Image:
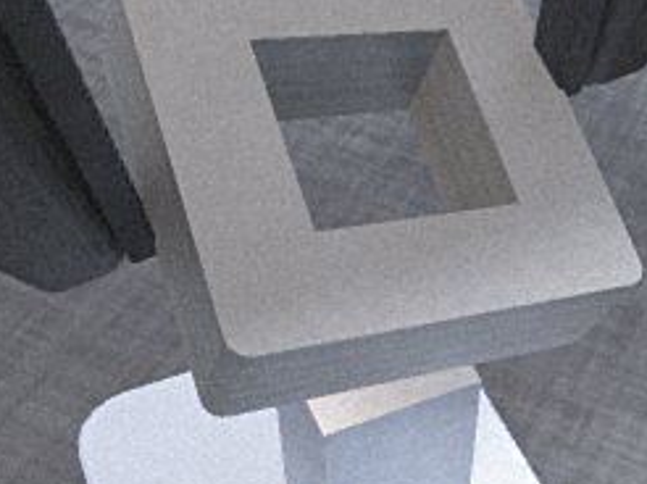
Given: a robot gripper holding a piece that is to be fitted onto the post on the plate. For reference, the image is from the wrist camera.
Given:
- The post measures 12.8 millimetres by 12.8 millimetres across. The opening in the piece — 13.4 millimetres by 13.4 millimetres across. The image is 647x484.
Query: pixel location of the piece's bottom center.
[349, 200]
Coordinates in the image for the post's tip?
[371, 346]
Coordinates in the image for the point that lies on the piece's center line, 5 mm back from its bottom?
[369, 158]
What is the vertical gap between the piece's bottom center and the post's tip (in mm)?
15.4 mm
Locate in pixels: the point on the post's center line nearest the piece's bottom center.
[369, 198]
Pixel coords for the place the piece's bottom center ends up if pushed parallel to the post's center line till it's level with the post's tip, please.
[353, 348]
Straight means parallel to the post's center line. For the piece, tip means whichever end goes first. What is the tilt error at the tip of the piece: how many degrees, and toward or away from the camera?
15° away from the camera
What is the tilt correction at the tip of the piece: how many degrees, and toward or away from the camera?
15° toward the camera
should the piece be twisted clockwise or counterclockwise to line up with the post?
counterclockwise
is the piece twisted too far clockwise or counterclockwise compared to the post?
clockwise
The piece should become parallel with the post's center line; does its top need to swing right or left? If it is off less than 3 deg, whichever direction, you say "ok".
Left
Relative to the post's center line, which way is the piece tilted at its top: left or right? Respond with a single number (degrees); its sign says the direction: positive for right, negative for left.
16
